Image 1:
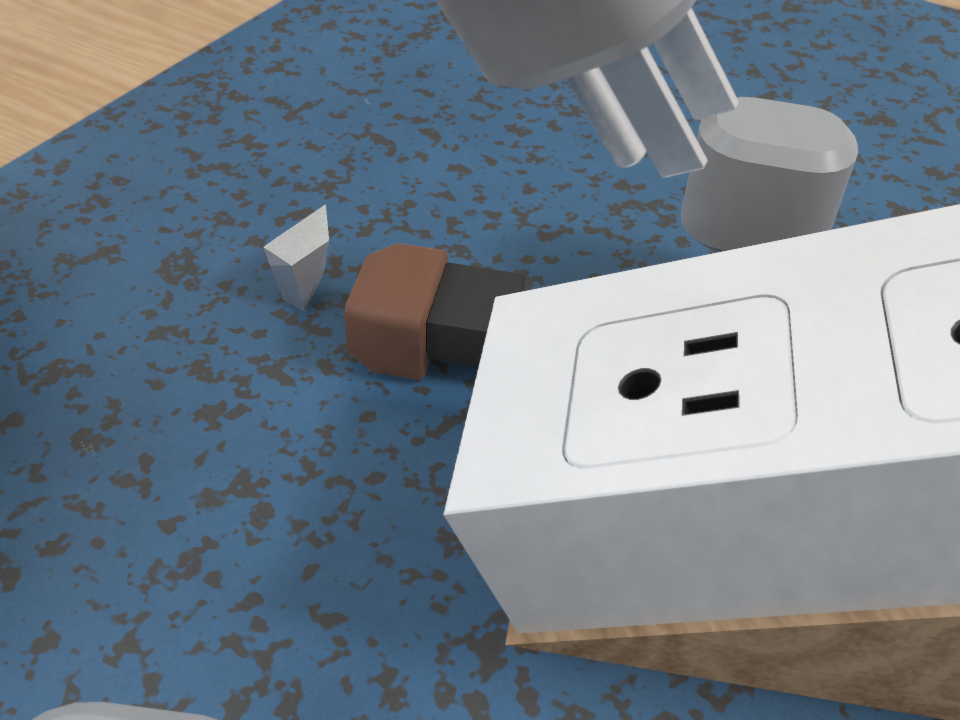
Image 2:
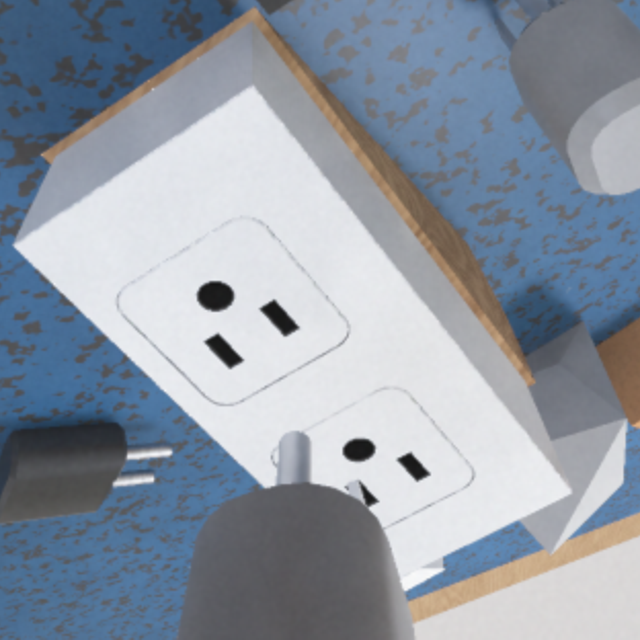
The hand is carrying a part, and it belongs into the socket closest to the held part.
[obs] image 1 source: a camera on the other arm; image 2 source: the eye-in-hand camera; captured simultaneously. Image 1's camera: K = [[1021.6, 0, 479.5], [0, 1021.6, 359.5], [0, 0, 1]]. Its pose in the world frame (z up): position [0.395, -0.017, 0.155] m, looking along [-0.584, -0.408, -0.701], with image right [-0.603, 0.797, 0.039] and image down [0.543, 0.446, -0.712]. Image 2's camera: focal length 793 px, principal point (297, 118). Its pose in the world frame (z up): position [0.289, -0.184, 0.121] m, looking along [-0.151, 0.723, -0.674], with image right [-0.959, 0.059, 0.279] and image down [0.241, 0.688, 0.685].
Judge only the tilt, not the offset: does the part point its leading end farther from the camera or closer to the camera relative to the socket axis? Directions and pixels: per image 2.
Farther
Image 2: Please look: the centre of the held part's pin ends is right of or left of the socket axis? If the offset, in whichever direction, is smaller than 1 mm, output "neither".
Right
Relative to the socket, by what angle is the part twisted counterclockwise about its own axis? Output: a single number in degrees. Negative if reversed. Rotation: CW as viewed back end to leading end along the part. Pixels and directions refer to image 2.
-19
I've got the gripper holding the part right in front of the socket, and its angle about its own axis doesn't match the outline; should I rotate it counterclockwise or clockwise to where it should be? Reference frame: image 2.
Rotate it 19° counterclockwise.
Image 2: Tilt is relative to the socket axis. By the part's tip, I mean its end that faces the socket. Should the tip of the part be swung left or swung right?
It should be swung left.
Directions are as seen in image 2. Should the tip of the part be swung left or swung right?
It should be swung left.
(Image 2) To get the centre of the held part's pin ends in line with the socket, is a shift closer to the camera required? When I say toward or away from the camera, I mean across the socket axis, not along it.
Yes
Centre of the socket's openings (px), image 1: (676, 377)
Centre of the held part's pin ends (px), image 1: (668, 149)
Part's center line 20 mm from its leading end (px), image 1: (598, 23)
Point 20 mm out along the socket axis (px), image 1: (641, 278)
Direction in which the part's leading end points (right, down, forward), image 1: [0.53, 0.69, 0.48]
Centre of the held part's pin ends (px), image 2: (306, 477)
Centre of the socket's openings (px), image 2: (235, 317)
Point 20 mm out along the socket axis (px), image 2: (232, 398)
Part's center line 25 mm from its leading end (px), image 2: (304, 627)
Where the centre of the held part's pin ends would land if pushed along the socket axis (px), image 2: (295, 321)
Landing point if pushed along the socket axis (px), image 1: (725, 333)
